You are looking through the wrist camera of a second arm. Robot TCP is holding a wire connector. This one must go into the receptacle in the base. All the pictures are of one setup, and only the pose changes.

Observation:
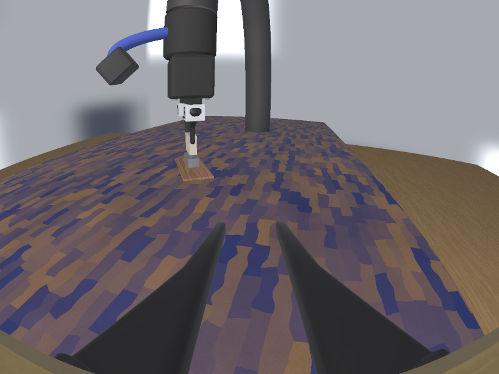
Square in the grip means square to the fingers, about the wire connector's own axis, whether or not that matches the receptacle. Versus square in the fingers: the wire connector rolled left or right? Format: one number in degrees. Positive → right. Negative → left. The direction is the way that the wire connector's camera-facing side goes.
0
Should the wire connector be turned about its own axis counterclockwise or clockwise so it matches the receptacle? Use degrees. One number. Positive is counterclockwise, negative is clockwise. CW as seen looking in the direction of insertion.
0
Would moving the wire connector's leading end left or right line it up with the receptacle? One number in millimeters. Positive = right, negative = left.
0.0
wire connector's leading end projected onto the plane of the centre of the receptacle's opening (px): [191, 155]
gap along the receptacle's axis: 3.9 mm

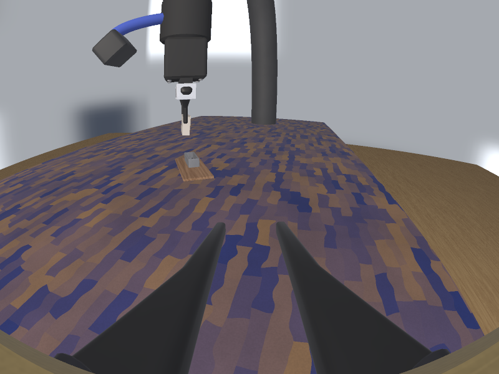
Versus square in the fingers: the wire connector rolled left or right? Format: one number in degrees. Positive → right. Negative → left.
0
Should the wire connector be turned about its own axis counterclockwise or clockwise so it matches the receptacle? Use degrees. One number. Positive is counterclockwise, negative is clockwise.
4
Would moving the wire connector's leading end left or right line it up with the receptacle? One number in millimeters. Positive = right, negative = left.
6.7
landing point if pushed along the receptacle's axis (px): [185, 153]
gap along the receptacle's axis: 25.8 mm

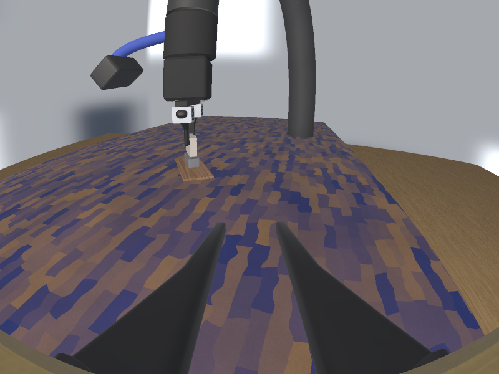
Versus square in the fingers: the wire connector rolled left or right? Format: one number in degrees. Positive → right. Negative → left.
19
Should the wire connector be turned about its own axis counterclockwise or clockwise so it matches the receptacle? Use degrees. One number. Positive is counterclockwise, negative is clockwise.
0
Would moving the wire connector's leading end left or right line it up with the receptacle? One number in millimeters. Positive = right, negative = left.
-0.1
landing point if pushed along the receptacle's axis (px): [191, 155]
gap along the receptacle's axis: 1.9 mm

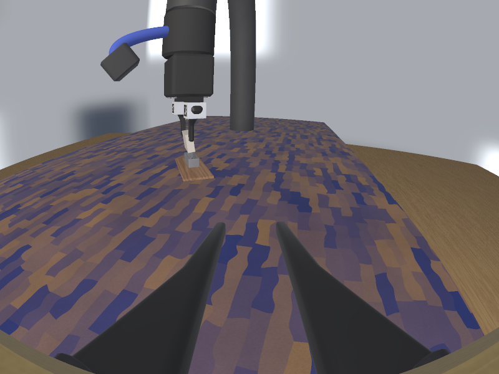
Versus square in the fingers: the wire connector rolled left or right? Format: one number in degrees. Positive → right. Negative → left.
-7
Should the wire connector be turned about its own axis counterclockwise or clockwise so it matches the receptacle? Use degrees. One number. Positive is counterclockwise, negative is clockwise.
1
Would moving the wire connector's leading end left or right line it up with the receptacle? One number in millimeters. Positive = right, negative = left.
1.7
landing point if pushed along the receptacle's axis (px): [190, 154]
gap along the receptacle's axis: 6.0 mm

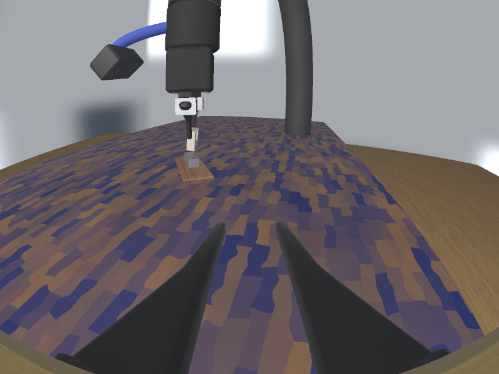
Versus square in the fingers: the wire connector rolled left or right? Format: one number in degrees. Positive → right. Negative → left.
0
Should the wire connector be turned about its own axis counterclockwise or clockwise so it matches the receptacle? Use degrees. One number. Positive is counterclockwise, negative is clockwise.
17
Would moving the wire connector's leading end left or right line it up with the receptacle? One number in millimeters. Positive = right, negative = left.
-1.4
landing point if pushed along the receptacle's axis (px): [192, 156]
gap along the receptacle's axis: 10.7 mm
